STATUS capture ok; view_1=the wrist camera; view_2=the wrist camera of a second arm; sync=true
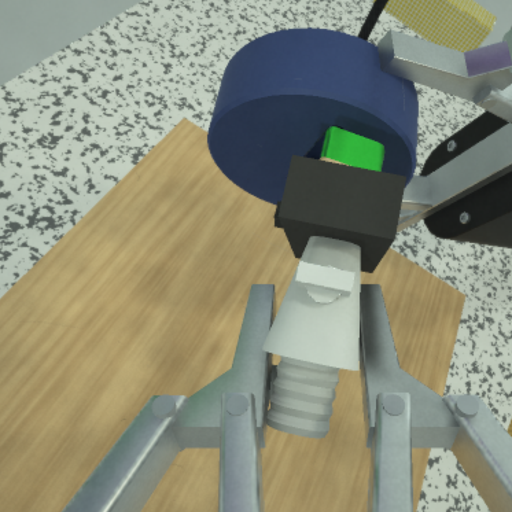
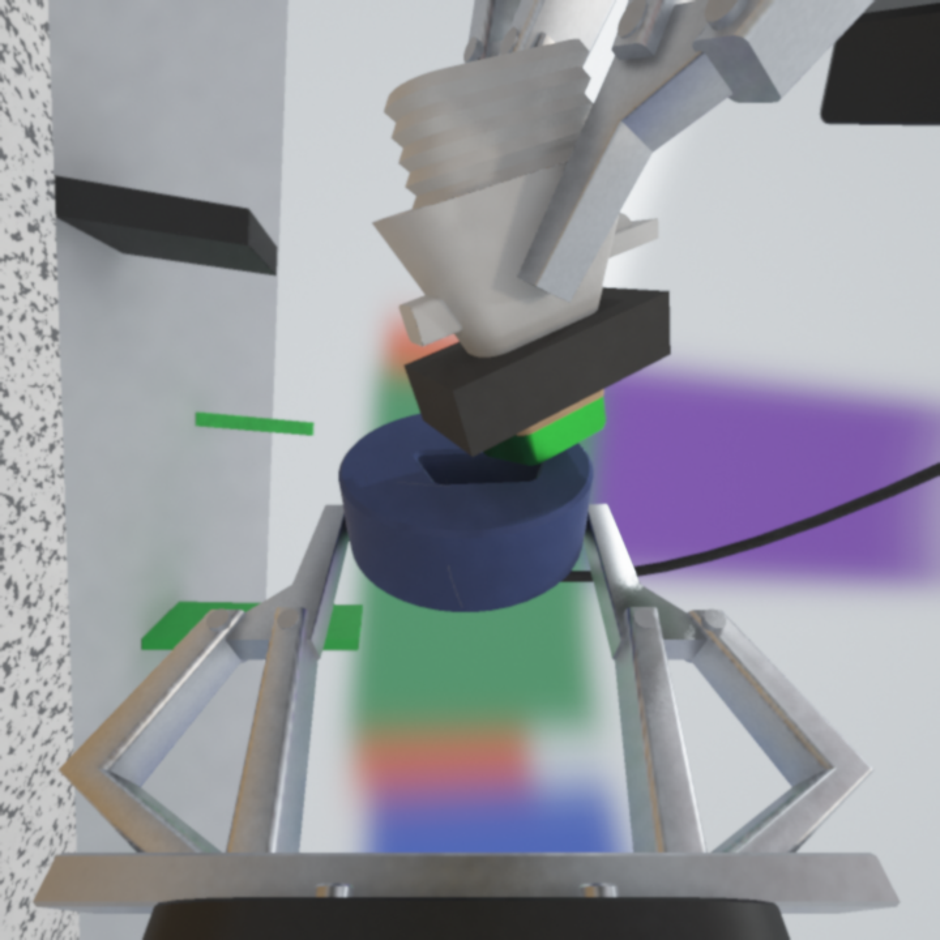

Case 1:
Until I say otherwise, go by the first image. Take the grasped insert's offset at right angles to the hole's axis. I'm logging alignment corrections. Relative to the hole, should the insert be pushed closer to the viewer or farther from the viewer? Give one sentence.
It should be pushed farther from the viewer.

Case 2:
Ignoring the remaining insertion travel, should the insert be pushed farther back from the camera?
Yes.

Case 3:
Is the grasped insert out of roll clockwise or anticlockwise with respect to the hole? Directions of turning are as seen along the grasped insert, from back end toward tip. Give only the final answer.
anticlockwise

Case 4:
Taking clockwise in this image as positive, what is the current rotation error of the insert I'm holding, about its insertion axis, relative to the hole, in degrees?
-25°

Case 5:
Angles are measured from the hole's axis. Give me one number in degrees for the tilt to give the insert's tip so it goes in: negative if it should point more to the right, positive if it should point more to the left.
+5°

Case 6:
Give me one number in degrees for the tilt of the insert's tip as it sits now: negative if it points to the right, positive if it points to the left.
-5°

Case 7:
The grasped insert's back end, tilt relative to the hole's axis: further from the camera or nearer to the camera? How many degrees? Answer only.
further, 13°

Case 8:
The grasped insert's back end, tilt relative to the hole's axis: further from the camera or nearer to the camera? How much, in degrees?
further, 13°
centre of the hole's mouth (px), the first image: (330, 164)
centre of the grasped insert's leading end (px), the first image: (354, 155)
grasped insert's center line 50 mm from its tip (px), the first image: (317, 333)
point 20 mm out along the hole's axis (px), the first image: (323, 220)
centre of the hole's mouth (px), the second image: (483, 464)
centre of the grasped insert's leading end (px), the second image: (552, 436)
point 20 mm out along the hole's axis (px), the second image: (483, 390)
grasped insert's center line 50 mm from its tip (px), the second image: (512, 215)
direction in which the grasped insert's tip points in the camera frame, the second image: [0.25, 0.81, 0.53]
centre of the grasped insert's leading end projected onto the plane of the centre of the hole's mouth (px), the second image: (550, 460)
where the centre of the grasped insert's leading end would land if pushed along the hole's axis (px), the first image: (356, 135)

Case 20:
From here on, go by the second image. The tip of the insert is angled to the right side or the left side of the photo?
It is angled to the right side.

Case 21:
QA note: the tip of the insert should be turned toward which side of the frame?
Left
